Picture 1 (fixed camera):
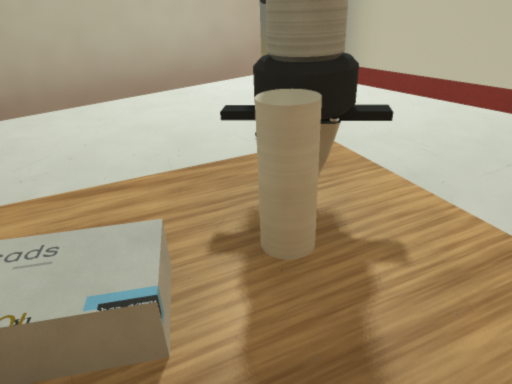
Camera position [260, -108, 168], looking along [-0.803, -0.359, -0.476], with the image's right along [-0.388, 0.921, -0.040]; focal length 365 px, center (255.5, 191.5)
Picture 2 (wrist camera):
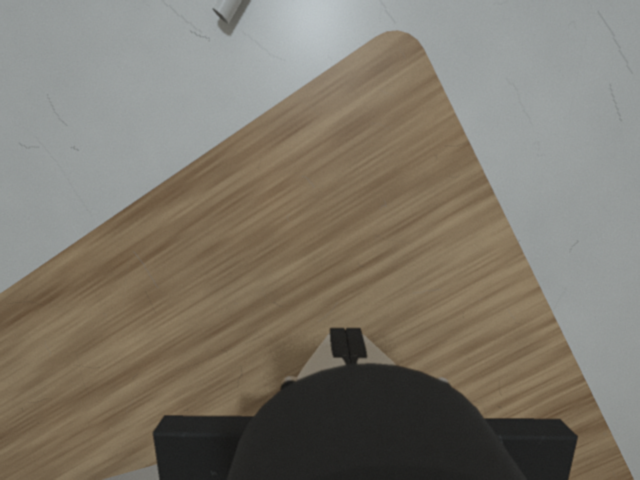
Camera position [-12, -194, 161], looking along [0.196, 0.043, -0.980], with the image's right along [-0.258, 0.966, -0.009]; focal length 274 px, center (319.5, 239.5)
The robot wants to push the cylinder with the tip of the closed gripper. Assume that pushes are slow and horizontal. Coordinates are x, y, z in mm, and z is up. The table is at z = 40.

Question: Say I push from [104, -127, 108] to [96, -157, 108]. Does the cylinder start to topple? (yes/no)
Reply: yes

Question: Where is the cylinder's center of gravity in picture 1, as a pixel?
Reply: [287, 177]
